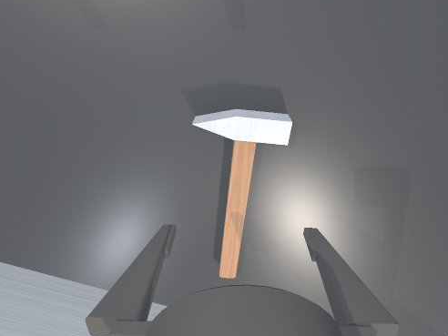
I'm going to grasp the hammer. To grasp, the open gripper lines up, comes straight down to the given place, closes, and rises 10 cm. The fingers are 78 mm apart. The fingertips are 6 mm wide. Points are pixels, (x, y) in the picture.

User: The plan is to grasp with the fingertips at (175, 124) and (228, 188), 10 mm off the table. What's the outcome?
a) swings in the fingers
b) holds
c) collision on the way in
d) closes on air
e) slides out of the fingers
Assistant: c
